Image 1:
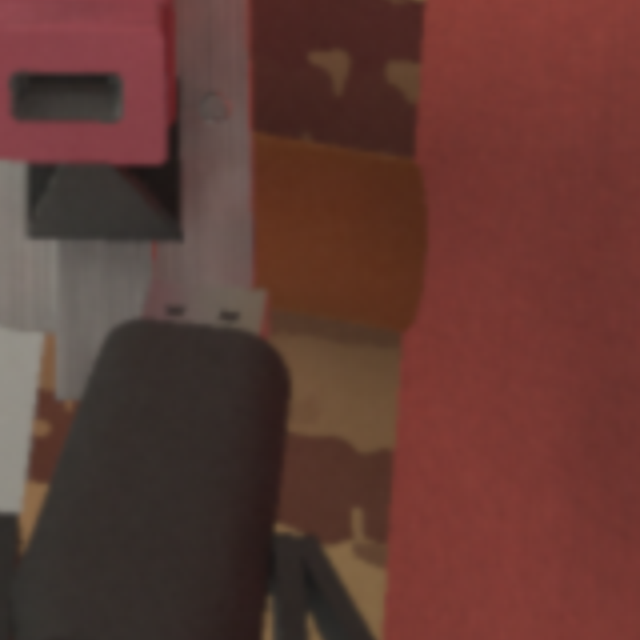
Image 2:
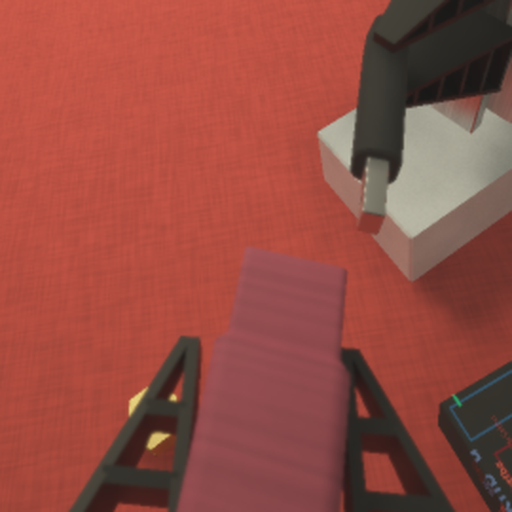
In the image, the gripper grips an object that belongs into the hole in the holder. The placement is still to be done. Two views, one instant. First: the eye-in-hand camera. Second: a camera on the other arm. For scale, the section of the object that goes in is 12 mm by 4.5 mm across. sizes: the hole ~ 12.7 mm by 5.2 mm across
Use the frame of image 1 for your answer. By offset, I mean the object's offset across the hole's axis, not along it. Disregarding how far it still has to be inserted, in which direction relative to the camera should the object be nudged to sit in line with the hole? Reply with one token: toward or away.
toward

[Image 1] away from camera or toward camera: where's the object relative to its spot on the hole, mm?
away from camera, 12 mm

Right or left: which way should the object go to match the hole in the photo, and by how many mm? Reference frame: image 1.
Left, 17 mm

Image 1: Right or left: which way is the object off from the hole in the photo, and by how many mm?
Right, 17 mm

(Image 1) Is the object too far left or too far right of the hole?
right

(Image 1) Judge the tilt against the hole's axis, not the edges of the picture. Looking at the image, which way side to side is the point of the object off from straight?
Right
